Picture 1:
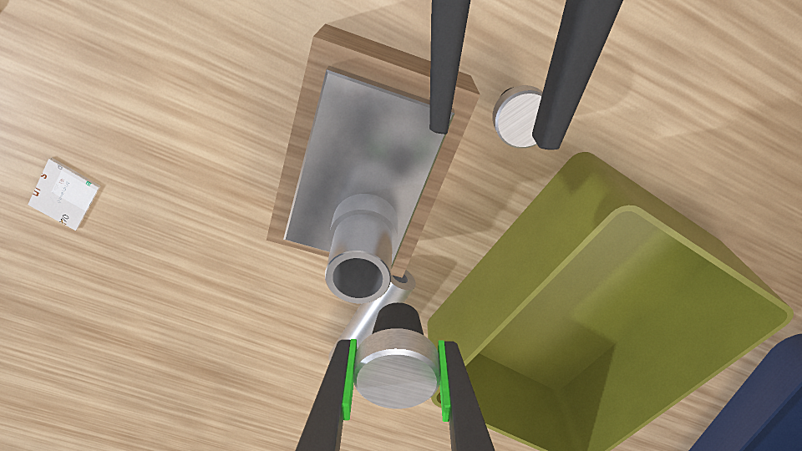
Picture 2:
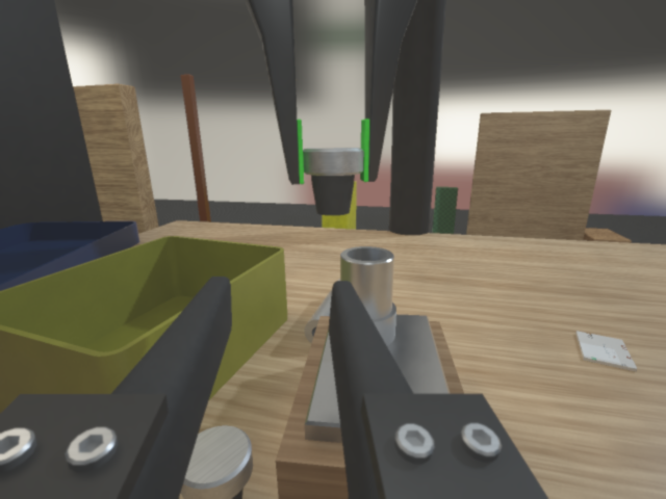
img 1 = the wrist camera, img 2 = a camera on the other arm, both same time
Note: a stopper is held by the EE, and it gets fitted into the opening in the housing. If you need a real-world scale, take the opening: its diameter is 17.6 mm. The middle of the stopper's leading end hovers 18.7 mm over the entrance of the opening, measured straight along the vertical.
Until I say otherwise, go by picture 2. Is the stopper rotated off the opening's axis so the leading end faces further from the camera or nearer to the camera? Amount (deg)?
1 degree nearer
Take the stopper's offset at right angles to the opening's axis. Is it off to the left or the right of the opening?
left
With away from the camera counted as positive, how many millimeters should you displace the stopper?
2 mm
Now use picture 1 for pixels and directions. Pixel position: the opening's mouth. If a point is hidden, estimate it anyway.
(357, 278)
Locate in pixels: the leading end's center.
(398, 318)
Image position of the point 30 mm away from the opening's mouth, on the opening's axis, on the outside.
(349, 340)
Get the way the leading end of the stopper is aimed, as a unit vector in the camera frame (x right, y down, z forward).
[0.01, -0.53, 0.85]
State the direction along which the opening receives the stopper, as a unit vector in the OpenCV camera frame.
[0.01, -0.51, 0.86]
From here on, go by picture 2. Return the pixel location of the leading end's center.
(333, 212)
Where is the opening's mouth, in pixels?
(367, 254)
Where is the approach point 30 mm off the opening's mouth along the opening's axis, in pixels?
(368, 183)
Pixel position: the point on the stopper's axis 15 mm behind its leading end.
(332, 175)
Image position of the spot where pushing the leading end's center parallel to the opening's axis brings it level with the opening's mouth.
(333, 255)
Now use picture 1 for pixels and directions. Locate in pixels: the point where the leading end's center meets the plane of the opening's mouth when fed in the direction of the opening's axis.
(398, 282)
